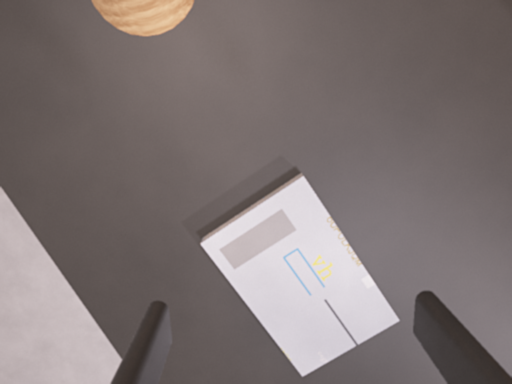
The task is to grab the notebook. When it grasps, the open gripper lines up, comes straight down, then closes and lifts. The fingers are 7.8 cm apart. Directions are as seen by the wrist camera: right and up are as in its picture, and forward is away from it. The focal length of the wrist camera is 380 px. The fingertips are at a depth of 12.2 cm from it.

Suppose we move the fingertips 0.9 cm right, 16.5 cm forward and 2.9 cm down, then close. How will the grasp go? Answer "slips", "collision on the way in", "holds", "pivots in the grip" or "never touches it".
collision on the way in

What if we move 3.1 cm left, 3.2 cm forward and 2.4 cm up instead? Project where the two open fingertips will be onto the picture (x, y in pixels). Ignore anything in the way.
(112, 236) and (303, 228)

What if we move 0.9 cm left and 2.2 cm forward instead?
(161, 302) and (366, 295)
